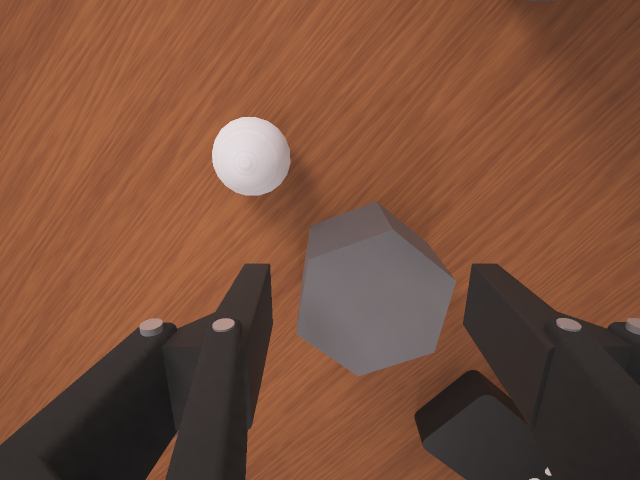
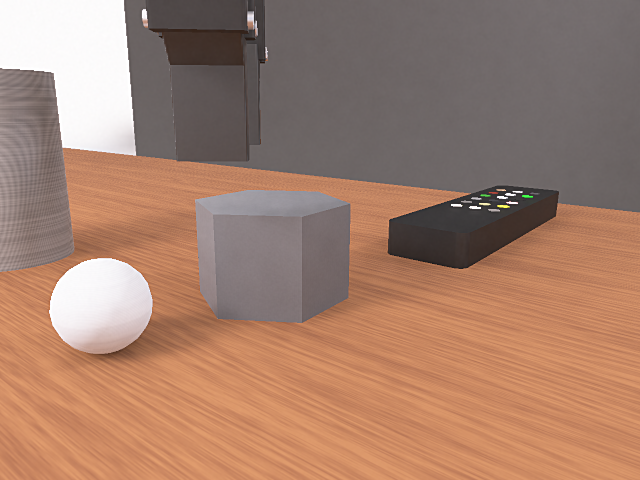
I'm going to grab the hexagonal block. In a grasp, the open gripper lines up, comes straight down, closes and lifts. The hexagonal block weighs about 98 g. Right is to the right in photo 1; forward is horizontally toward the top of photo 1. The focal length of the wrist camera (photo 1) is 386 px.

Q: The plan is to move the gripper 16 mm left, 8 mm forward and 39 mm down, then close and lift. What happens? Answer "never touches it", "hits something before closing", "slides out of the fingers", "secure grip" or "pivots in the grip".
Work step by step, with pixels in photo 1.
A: Open fingertips: [242, 232] and [395, 232]
Their height above the table: 22 mm
Way in: a finger hits the hexagonal block at [403, 275].
Answer: hits something before closing

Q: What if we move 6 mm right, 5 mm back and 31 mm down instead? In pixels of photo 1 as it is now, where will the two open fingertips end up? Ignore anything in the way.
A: [295, 268] and [450, 268]

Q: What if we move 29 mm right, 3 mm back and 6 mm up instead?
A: [363, 314] and [566, 314]

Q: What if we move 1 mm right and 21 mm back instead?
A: [276, 350] and [461, 350]

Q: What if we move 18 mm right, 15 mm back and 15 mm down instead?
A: [326, 311] and [494, 310]

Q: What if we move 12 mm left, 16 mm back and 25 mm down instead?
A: [250, 302] and [408, 302]

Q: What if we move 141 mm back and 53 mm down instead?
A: [292, 471] and [401, 470]

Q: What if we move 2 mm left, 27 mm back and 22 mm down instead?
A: [274, 330] and [431, 330]

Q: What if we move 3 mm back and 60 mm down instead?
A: [286, 240] and [419, 240]
